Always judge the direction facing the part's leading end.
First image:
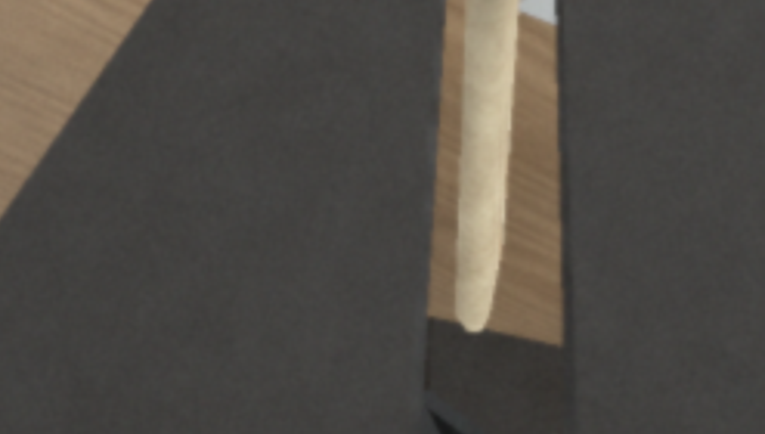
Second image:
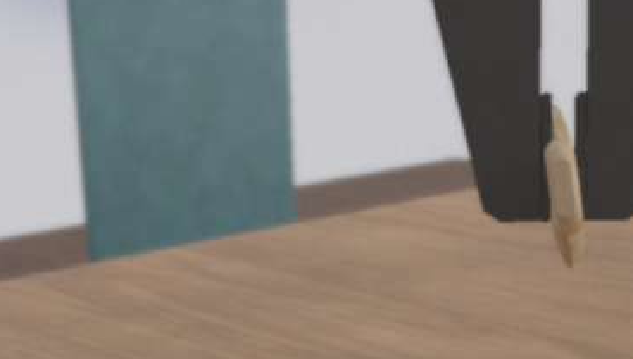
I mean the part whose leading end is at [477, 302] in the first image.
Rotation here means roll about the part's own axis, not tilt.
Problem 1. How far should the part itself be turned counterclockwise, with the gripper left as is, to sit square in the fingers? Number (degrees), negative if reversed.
-8.3

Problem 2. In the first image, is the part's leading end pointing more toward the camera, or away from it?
away
